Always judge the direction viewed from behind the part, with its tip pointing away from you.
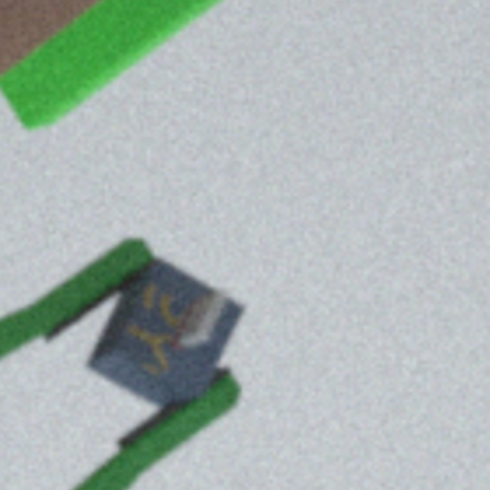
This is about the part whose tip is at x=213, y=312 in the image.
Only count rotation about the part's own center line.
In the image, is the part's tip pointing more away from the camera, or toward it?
toward
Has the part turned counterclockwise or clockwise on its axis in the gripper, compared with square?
clockwise
